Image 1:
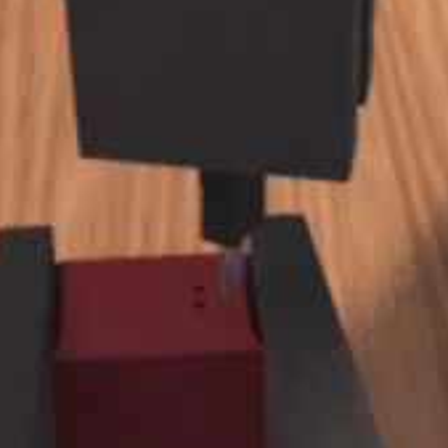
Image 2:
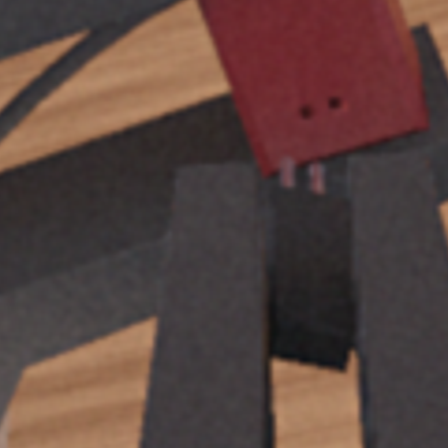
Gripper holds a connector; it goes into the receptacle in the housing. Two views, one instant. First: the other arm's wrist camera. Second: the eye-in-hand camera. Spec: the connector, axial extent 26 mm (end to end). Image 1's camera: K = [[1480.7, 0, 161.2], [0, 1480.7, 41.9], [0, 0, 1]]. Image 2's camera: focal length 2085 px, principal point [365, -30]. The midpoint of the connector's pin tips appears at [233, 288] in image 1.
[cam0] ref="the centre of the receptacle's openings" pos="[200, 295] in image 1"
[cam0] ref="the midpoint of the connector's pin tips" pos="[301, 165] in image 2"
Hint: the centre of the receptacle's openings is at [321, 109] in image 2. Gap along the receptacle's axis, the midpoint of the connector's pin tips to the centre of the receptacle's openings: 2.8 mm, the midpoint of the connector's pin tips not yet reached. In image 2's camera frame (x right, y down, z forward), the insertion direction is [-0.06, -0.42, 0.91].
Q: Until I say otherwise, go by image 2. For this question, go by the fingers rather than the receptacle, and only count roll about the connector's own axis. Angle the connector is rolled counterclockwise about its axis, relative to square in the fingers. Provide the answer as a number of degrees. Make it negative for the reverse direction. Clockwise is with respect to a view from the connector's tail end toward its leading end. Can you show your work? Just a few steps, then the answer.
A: Across its leading end, its midline runs from [281, 160] to [321, 169]
Square in the fingers, that would run from [280, 166] to [322, 163]
So it's rolled about 17° clockwise
Final answer: -17
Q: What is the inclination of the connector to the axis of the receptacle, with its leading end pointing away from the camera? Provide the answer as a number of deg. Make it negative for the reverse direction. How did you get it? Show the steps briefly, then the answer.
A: Leading end at [301, 165]
20 mm back along its center line: [309, 301]
If it were straight, that would be at [309, 299]
The difference has a component of 2.5 px away from the camera
At about 11.31 px/mm, that's 2.5 / 11.31 = 0.2 mm
Its tail end leans asin(0.2 / 20) = 1° that way, so its leading end points toward the camera
Final answer: -1
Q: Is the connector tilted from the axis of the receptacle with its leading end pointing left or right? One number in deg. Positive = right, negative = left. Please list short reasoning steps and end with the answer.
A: Leading end at [301, 165]
20 mm back along its center line: [309, 301]
If it were straight, that would be at [309, 299]
The difference has a component of 0.0 px right
At about 13.43 px/mm, that's 0.0 / 13.43 = 0.0 mm
Its tail end leans asin(0.0 / 20) = 0° that way
Final answer: 0
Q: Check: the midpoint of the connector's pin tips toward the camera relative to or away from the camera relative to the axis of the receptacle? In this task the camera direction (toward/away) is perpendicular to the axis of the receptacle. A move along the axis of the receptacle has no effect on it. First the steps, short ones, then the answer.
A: Image 2: leading end at [301, 165], receptacle at [321, 109]
Image 1: leading end at [233, 288], receptacle at [200, 295]
Let g be the gap along the axis, d the offset away from image 2's camera, and s the offset to the right in image 2
s ≈ -2.0 mm
In image 2 it looks 4.5 mm out along the axis: 0.48 g + 0.88 d + 0.01 s = 4.5
In image 1 it looks 0.6 mm out along the axis: 0.79 g - 0.13 d + 0.6 s = 0.6
Solving: g = 2.9 mm, d = 3.6 mm
Final answer: away
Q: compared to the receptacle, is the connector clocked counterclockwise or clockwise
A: clockwise
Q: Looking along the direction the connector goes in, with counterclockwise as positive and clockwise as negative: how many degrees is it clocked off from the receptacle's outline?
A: -32°
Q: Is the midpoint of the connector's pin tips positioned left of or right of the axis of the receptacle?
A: left
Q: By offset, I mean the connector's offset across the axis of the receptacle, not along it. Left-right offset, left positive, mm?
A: 2.0 mm
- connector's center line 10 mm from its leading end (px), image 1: [233, 199]
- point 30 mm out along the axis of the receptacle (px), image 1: [192, 16]
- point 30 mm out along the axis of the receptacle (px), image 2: [337, 311]
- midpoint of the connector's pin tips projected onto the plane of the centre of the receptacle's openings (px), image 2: [300, 148]
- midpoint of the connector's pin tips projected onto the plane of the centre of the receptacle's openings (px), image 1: [234, 312]
